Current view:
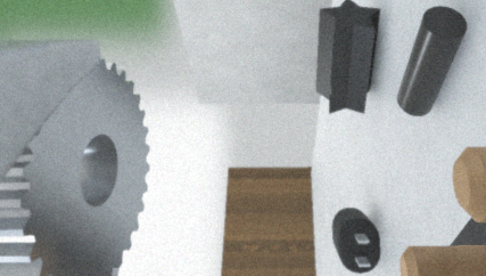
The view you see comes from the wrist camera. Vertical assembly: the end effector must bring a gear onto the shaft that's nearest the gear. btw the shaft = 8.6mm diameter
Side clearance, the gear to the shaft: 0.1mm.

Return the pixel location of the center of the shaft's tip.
(460, 183)
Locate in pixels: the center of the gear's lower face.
(100, 169)
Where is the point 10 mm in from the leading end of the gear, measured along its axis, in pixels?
(30, 172)
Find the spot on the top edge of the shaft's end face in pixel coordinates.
(457, 159)
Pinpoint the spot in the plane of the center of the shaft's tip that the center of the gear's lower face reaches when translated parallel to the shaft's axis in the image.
(450, 167)
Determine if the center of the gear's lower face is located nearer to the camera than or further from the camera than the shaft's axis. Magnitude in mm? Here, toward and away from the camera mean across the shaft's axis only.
3 mm further
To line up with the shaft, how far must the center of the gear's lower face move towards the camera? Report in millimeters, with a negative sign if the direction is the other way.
3
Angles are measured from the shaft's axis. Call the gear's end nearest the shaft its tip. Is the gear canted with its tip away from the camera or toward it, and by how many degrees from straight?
Tip toward the camera, 12°
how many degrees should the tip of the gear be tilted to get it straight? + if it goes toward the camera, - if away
-12°
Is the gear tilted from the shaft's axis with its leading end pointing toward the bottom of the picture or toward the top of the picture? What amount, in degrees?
1° up
